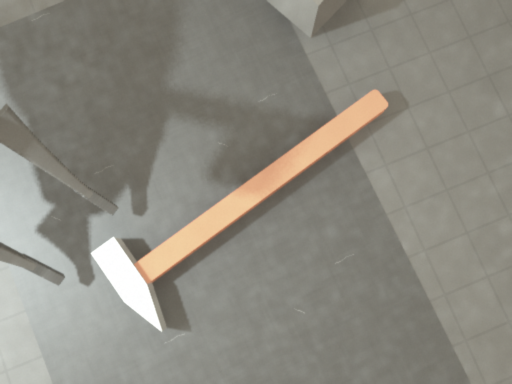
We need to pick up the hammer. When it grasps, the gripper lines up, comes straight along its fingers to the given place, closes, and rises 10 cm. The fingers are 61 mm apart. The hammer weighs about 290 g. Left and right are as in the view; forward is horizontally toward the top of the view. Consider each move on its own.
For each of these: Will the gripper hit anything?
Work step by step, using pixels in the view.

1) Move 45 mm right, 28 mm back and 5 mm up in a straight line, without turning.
Path of the gripper's tip: [88, 244] to [139, 279]
Height above the table: 19 mm to 24 mm
Nothing is in the way.
Answer: No

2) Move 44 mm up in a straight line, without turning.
Path of the gripper's tip: [88, 244] to [67, 242]
Height above the table: 19 mm to 63 mm
Nothing is in the way.
Answer: No
